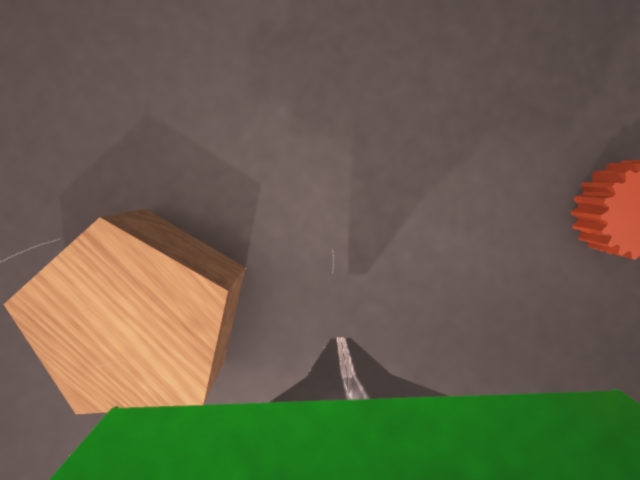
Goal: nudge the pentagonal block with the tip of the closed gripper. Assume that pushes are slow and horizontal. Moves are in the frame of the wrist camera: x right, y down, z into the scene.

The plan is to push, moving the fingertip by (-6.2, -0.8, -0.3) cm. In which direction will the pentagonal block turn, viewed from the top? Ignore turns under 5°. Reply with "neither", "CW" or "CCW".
neither

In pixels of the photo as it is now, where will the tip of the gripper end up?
(186, 330)

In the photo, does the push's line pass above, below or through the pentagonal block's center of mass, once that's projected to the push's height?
Through it
